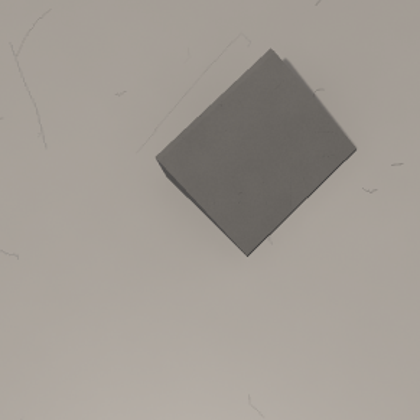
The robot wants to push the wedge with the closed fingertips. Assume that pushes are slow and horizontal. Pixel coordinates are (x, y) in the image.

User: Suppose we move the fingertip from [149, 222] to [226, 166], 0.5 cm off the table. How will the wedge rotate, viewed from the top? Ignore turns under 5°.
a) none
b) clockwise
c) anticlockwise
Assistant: a
